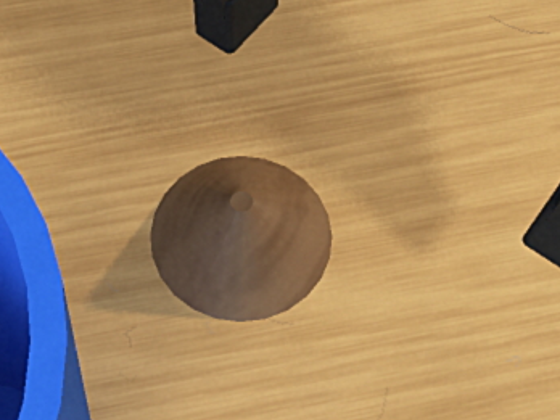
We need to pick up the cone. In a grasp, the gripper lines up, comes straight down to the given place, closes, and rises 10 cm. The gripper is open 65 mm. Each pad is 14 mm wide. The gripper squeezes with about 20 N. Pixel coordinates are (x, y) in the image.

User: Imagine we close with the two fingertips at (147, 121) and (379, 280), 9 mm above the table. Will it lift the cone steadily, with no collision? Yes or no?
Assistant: No
